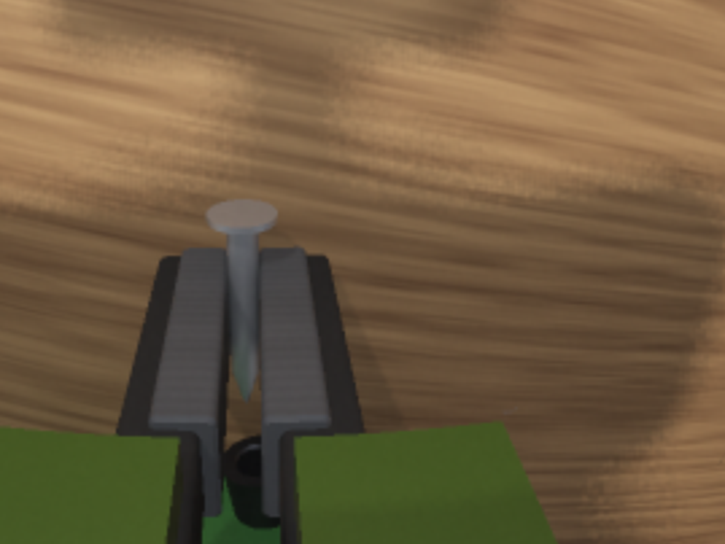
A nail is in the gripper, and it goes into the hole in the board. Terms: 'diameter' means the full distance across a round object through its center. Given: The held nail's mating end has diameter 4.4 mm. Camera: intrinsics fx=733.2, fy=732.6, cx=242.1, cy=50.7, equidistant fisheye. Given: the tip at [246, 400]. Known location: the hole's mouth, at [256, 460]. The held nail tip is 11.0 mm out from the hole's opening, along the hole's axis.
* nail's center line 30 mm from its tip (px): [242, 229]
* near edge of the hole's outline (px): [259, 474]
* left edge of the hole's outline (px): [236, 463]
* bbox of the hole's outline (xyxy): [236, 446, 276, 474]
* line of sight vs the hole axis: 42°
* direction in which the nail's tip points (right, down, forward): [0.02, 0.98, 0.19]
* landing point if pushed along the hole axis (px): [256, 447]
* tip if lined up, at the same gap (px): [246, 413]
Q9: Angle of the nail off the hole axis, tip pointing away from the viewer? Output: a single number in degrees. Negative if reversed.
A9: -4
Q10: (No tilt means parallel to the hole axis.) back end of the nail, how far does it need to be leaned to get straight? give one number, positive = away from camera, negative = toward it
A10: -4°
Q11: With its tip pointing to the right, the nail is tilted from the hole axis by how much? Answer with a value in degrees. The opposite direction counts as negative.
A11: -8
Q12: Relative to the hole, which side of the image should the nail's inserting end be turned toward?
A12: Right
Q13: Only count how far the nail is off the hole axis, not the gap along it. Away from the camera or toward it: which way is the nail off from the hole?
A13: away
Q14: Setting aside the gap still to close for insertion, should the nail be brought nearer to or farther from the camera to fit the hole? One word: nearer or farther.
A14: nearer
